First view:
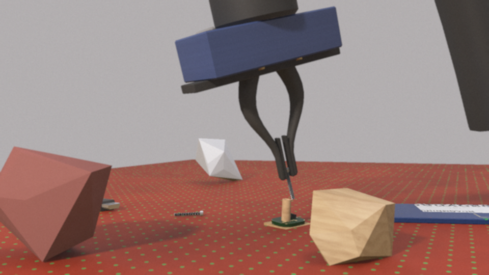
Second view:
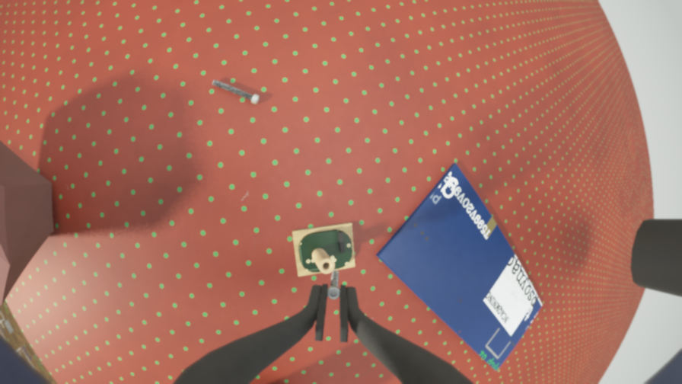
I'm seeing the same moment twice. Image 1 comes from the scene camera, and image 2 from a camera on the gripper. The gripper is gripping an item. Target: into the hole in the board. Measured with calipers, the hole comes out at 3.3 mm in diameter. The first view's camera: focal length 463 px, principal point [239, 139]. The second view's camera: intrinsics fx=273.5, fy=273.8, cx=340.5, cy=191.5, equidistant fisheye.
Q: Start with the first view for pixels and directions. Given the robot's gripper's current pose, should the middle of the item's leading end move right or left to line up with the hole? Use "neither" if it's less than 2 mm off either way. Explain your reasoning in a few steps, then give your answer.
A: Tip at [293, 198], hole at [286, 199]
Gap along the axis ≈ 0.6 mm
Pushed straight in, it lands at [293, 199]
Its miss has a component of 6.3 px right
Scale that way ≈ 1.3 px/mm
Offset = 6.3 / 1.3 = 4.8 mm
=> left
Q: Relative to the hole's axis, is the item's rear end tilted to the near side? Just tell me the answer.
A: yes
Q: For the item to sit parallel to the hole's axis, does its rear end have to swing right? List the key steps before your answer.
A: Tip at [293, 198]
10 mm back along its center line: [290, 186]
If it were straight, that would be at [293, 186]
The difference has a component of 3.4 px left
At about 1.31 px/mm, that's 3.4 / 1.31 = 2.6 mm
Its rear end leans asin(2.6 / 10) = 15° that way, so its tip points right
=> yes
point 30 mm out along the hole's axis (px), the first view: [288, 160]
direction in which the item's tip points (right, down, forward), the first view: [0.24, 0.95, 0.18]
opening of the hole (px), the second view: [326, 266]
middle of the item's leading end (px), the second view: [335, 272]
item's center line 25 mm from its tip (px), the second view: [333, 293]
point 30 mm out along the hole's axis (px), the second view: [348, 296]
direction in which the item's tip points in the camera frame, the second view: [0.01, 0.00, 1.00]
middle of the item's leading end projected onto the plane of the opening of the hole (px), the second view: [335, 272]
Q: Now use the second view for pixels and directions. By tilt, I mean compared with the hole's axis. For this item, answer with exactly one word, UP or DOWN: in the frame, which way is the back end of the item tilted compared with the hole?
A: UP
